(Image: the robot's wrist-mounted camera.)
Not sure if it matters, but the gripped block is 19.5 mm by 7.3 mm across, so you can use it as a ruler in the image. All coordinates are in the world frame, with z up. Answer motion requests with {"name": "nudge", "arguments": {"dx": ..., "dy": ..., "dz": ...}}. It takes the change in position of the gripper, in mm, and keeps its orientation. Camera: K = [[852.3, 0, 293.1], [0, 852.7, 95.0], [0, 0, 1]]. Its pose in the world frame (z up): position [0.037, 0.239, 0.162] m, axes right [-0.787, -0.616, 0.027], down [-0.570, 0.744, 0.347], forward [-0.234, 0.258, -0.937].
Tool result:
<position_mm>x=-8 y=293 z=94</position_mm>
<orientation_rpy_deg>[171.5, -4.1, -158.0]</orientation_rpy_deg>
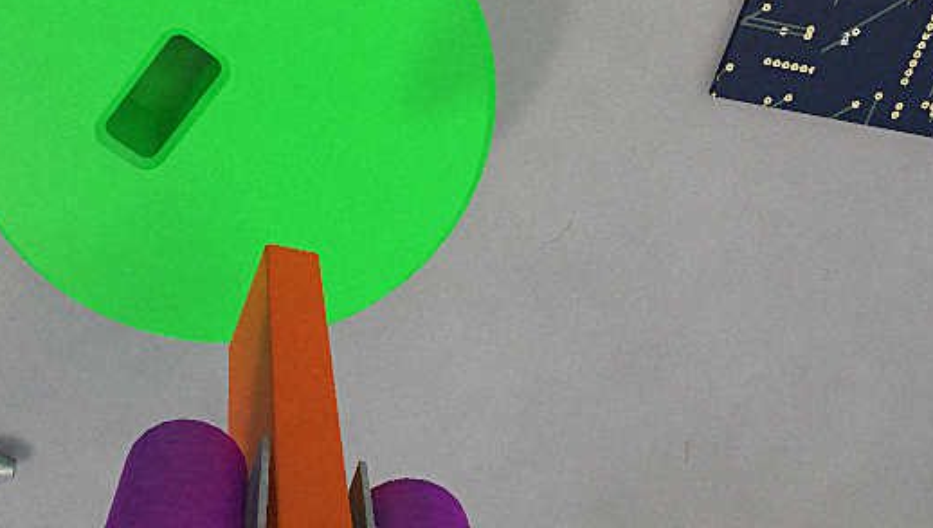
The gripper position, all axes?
x=-8 y=293 z=94
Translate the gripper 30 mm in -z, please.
{"name": "nudge", "arguments": {"dx": 0, "dy": 0, "dz": -30}}
